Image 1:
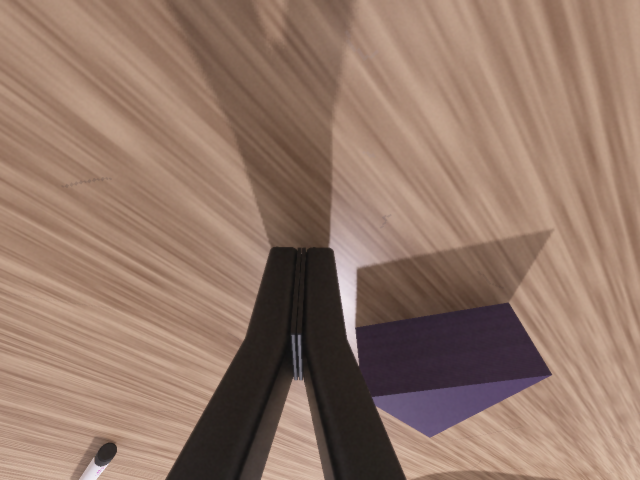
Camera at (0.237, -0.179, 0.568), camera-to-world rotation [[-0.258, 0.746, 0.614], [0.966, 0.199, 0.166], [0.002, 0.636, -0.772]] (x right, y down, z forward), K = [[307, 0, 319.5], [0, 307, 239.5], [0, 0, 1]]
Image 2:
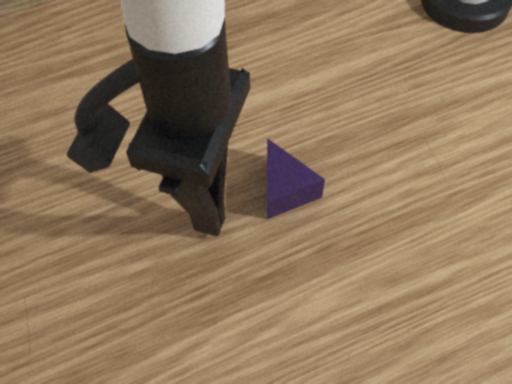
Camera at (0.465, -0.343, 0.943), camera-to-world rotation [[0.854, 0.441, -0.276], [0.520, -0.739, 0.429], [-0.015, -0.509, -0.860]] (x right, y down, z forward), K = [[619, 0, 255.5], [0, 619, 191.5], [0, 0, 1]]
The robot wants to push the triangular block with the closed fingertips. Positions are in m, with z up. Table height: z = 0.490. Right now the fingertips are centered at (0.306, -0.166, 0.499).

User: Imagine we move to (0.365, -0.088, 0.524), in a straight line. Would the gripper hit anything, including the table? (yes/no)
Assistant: yes

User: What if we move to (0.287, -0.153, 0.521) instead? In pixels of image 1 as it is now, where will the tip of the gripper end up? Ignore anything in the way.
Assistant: (370, 294)

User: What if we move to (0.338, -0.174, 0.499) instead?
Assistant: (264, 326)

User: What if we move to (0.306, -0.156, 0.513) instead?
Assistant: (334, 313)
